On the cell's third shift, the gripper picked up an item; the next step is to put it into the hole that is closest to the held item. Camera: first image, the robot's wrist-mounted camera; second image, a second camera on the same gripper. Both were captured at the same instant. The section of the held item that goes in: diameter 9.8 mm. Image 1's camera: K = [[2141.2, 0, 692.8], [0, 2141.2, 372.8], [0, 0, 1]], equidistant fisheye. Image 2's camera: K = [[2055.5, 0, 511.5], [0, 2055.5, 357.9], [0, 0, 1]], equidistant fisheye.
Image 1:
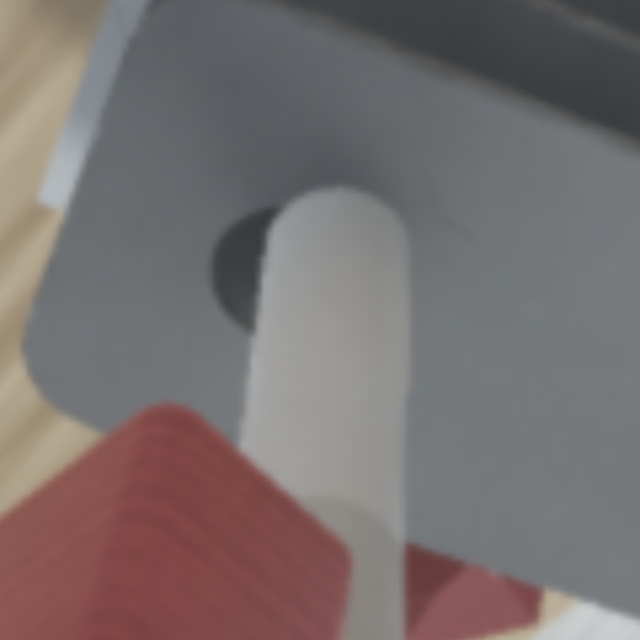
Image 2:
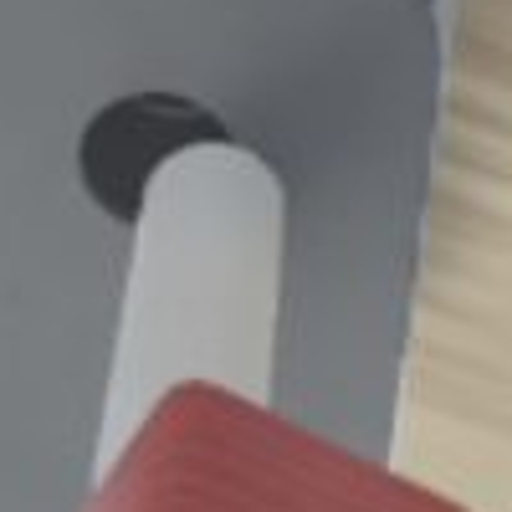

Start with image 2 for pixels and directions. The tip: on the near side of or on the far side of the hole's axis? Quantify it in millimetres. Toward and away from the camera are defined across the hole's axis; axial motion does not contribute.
1.7 mm to the far side

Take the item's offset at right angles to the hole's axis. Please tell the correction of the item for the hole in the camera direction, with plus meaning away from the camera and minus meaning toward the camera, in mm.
-1.7 mm

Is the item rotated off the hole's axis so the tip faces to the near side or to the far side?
Near side

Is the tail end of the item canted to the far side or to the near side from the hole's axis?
Far side

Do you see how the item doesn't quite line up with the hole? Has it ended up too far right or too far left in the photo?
It's ended up too far right.
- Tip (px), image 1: [339, 243]
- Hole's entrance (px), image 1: [290, 277]
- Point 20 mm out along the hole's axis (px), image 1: [254, 453]
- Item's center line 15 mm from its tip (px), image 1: [328, 375]
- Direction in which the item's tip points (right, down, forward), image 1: [-0.09, -0.60, 0.80]
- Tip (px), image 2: [215, 196]
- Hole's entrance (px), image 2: [157, 163]
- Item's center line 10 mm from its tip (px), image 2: [203, 283]
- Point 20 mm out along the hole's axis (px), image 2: [126, 333]
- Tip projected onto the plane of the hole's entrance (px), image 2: [216, 193]
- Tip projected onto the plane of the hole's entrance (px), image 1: [340, 240]

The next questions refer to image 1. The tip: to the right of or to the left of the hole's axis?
Right

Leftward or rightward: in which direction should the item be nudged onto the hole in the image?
Leftward
